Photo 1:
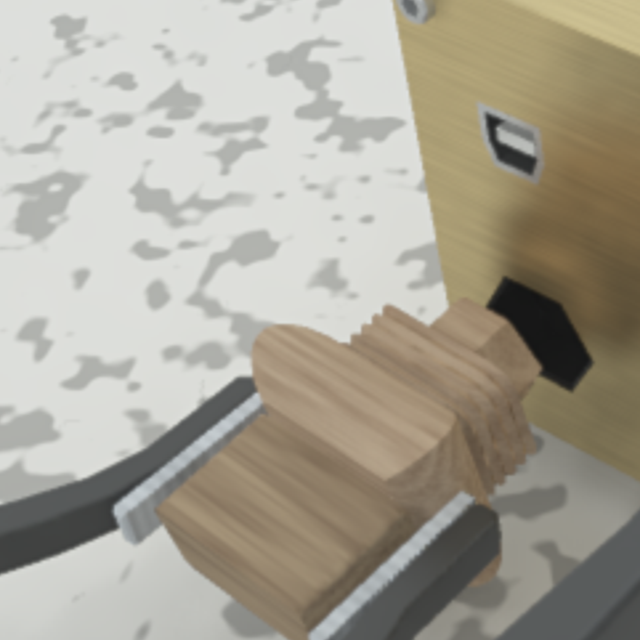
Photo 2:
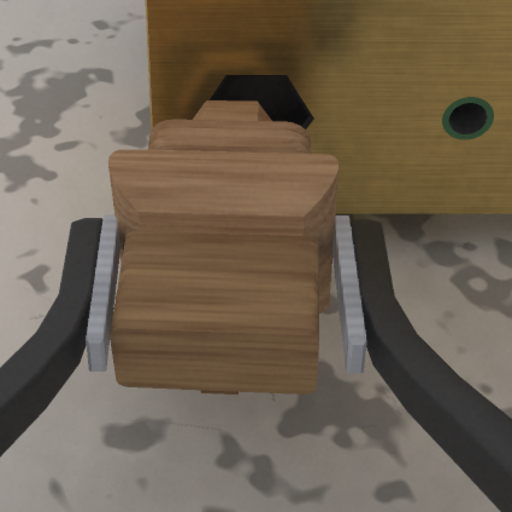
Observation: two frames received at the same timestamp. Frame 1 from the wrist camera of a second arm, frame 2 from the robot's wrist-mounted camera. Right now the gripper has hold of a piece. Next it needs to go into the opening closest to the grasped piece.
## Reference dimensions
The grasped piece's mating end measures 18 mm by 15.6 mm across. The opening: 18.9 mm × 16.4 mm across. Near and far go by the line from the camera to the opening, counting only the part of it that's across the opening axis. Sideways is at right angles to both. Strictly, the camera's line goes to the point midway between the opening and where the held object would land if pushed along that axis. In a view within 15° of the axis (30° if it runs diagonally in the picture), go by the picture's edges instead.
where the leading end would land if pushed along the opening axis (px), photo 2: (232, 120)
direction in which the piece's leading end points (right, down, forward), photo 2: [0.08, -0.69, 0.72]
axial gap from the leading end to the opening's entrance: 4 mm
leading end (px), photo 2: (232, 133)
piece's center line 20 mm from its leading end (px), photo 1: (398, 437)
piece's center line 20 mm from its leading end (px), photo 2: (226, 217)
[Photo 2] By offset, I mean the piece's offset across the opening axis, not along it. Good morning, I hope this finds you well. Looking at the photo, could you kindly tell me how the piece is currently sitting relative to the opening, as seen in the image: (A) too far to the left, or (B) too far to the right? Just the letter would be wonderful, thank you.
A
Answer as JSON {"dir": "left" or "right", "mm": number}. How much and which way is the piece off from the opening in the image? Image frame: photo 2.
{"dir": "left", "mm": 4}
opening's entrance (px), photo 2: (255, 118)
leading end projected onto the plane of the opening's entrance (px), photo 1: (517, 325)
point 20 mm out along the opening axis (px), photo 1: (443, 419)
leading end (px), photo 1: (498, 342)
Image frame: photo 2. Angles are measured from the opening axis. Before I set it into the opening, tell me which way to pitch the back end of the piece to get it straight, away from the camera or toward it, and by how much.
Toward the camera by 7.4°
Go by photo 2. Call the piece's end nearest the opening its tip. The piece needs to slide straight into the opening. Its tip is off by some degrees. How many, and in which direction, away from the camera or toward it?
7.4 degrees, toward the camera.
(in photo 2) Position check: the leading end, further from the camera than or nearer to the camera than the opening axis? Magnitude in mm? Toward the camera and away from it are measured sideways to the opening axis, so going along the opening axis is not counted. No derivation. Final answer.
0 mm
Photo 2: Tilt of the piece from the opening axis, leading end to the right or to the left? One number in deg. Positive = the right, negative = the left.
3.5
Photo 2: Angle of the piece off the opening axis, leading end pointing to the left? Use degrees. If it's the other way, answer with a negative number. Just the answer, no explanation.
-3.5
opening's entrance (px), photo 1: (538, 334)
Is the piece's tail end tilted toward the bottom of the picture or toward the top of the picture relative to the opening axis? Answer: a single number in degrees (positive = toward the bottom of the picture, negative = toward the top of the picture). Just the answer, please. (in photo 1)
2.0
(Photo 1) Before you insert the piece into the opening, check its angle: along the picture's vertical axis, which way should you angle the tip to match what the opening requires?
Down
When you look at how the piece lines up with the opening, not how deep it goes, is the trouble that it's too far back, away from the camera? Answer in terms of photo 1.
Yes
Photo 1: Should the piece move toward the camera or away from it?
toward
